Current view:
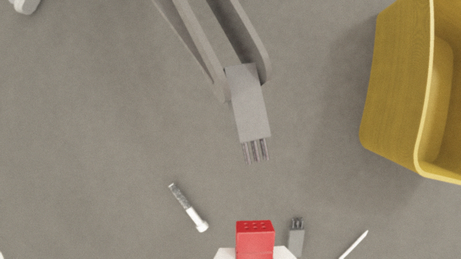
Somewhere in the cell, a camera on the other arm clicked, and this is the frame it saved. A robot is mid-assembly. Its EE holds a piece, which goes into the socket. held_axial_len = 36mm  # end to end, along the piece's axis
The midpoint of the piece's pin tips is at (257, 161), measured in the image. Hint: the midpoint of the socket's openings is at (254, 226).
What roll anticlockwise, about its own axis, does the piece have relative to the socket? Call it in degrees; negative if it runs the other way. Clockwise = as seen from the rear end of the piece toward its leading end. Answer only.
10

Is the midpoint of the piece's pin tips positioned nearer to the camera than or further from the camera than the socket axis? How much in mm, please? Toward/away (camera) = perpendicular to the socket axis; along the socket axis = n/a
Nearer, 3.2 mm

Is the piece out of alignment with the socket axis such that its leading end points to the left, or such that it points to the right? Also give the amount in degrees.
Right, 12 degrees

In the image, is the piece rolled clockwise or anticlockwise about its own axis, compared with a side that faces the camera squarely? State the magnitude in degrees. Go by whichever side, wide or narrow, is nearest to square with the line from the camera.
Anticlockwise, 15 degrees

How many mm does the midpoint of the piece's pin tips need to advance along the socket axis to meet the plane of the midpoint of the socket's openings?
28.0 mm

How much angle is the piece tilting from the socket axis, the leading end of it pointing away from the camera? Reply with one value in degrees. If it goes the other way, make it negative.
-2

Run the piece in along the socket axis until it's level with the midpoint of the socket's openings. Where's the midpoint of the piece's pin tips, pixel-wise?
(255, 229)

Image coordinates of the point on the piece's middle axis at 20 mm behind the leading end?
(246, 108)

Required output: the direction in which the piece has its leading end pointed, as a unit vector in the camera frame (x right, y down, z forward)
[0.20, 0.98, -0.01]

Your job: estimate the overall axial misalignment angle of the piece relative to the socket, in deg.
12 degrees
